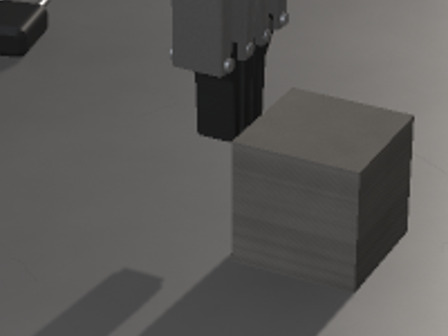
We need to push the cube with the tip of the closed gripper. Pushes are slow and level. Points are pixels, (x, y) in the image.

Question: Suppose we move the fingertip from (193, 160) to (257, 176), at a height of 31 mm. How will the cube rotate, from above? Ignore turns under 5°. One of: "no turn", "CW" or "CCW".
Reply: CCW

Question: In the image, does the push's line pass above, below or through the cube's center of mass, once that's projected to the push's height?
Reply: Below it
